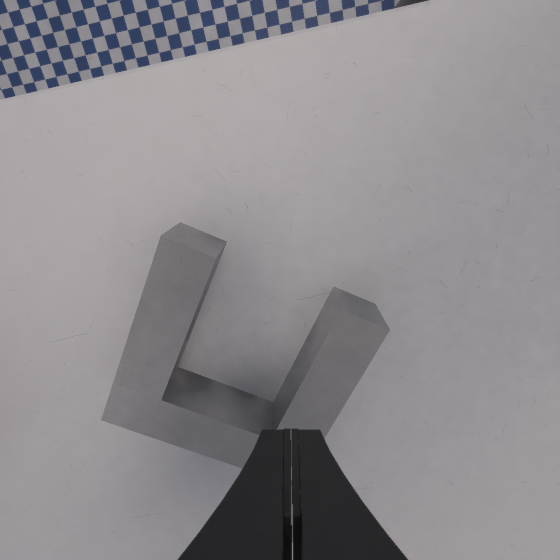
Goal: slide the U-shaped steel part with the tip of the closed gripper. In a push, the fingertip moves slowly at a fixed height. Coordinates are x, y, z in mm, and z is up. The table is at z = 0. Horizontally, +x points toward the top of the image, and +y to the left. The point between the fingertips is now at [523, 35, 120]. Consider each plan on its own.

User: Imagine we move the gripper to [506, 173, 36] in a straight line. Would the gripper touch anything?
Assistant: No.

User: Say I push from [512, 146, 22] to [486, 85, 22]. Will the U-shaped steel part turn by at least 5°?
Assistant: No
